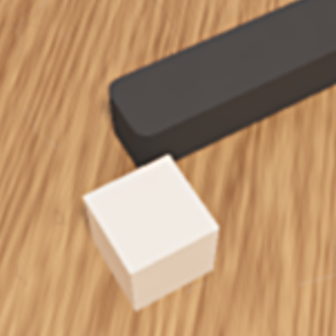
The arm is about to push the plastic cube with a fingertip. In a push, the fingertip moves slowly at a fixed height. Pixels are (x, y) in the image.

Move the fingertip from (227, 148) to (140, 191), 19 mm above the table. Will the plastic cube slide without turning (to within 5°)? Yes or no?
No
